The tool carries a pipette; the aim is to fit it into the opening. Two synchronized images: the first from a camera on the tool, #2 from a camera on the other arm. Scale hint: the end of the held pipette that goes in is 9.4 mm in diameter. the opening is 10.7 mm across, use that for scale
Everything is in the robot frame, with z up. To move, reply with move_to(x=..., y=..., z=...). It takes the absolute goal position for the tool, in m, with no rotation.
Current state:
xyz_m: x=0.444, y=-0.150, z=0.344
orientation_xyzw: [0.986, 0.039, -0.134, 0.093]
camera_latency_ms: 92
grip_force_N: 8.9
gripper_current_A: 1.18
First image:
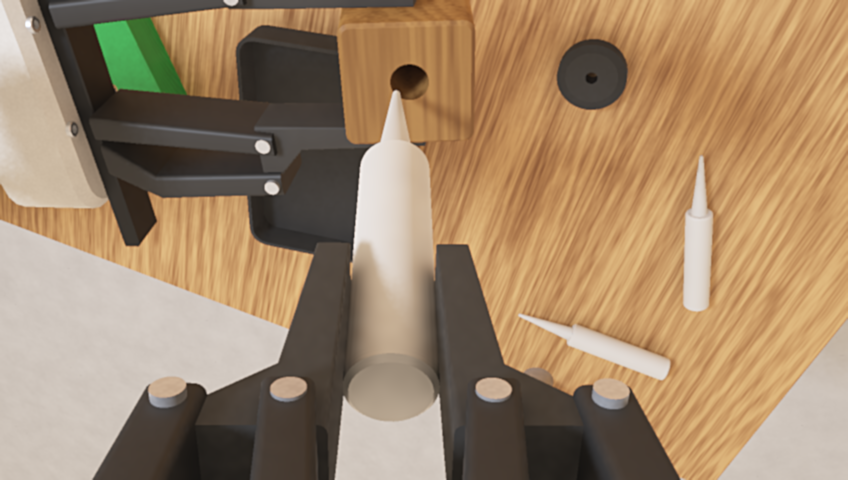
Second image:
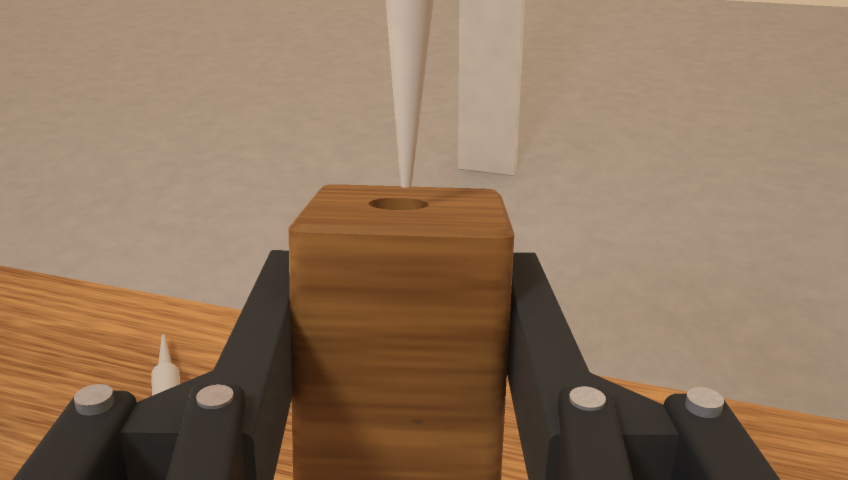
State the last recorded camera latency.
92 ms
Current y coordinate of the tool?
-0.150
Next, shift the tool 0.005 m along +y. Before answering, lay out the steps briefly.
Now at x=0.444, y=-0.150, z=0.344
Move by x=0.000, y=0.005, z=0.000
x: 0.444 + 0.000 = 0.444
y: -0.150 + 0.005 = -0.145
z: 0.344 + 0.000 = 0.344
So: move_to(x=0.444, y=-0.145, z=0.344)
